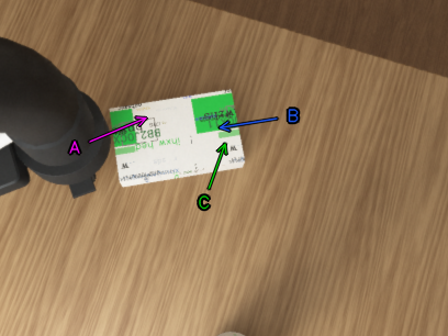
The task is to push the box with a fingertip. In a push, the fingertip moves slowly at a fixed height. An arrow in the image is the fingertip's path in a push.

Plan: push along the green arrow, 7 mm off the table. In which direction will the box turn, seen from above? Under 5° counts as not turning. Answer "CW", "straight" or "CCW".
CCW
